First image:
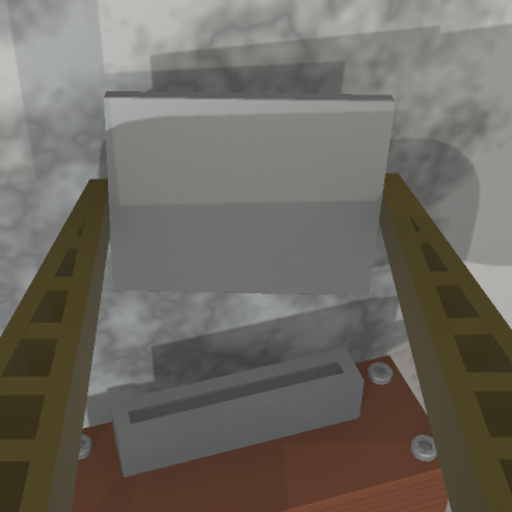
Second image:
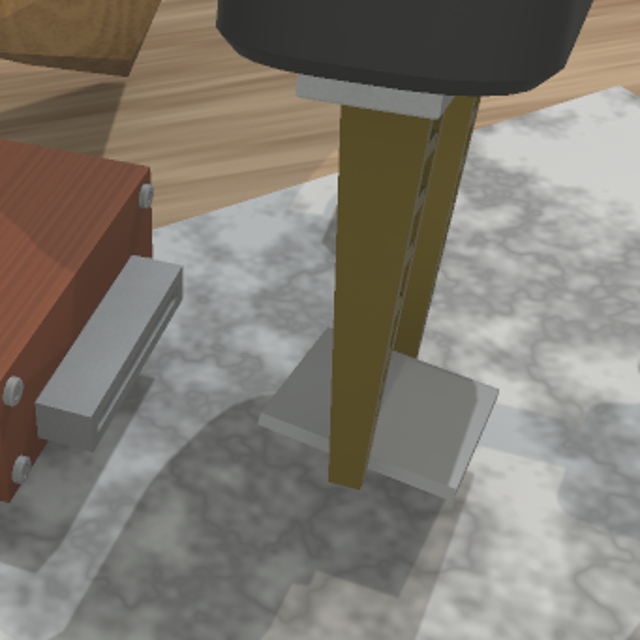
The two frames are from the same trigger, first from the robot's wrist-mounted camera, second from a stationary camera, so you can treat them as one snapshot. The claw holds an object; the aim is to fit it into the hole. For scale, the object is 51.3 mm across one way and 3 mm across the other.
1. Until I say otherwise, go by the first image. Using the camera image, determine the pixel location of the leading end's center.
(240, 289)
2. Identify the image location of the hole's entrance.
(237, 391)
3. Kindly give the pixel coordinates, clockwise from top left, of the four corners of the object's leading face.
(114, 282), (365, 287), (368, 296), (113, 291)
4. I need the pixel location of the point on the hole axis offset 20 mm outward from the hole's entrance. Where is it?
(237, 331)
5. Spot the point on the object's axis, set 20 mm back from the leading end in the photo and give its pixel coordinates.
(243, 204)
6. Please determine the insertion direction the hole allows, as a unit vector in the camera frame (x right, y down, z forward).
[0.04, 0.81, 0.58]
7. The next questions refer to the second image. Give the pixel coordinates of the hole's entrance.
(140, 353)
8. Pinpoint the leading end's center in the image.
(294, 372)
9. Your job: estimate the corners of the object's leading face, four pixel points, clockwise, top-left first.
(327, 326), (324, 337), (257, 424), (260, 412)
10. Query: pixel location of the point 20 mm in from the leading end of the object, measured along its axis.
(379, 404)
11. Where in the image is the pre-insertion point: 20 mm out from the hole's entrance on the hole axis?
(220, 372)
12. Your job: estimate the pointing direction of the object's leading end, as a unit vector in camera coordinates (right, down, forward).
[-0.88, -0.32, 0.35]
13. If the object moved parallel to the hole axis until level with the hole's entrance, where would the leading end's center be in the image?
(141, 335)
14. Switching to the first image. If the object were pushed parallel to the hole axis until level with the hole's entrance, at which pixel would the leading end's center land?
(240, 408)
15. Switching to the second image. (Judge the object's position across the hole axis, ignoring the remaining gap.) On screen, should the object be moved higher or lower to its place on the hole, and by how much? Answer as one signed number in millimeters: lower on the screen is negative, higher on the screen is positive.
-4 mm
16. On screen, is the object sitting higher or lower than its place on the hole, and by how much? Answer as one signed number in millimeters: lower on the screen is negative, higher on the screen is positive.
+4 mm
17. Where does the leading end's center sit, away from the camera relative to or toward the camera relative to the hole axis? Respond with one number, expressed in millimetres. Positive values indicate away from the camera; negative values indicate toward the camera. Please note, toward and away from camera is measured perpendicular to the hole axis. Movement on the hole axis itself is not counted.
-3
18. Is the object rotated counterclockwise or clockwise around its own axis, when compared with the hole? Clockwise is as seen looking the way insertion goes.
clockwise
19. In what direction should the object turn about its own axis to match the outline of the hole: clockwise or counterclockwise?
counterclockwise
